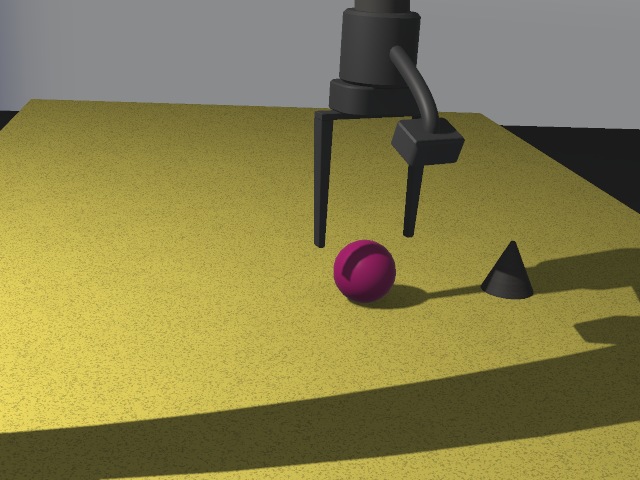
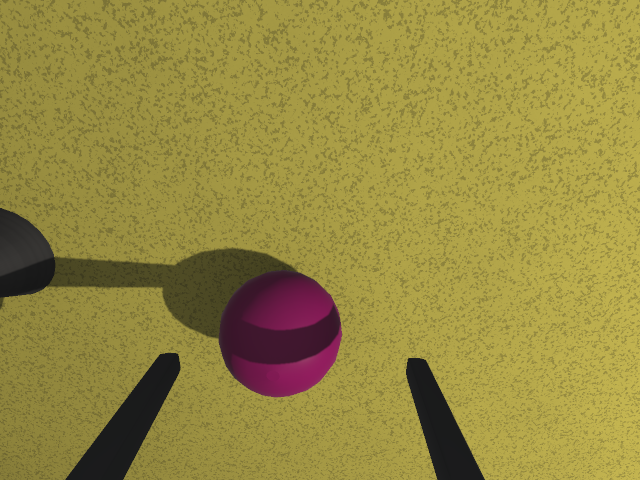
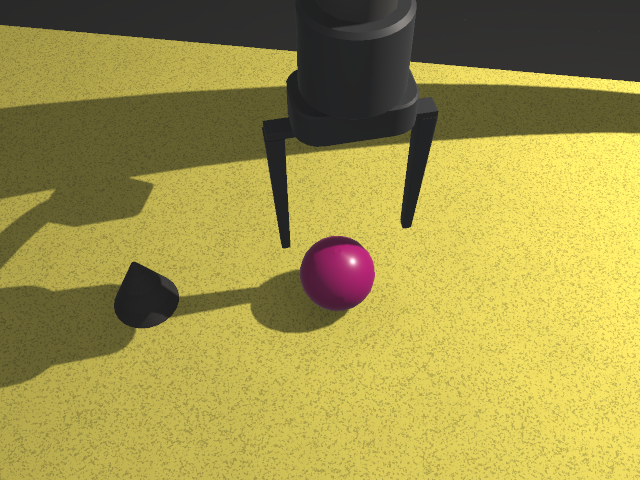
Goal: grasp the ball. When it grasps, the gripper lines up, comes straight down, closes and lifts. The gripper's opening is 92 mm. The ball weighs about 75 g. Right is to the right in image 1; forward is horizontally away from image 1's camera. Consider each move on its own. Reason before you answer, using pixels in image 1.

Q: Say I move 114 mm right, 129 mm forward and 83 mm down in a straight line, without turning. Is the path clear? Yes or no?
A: Path of the gripper's tip: (364, 241) to (454, 280)
Height above the table: 67 mm to -17 mm
After 37 mm, a finger hits the ball at (344, 254).
Answer: No

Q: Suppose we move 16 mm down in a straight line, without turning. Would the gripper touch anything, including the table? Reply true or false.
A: Path of the gripper's tip: (364, 241) to (363, 256)
Height above the table: 67 mm to 51 mm
Nothing is in the way.
Answer: false
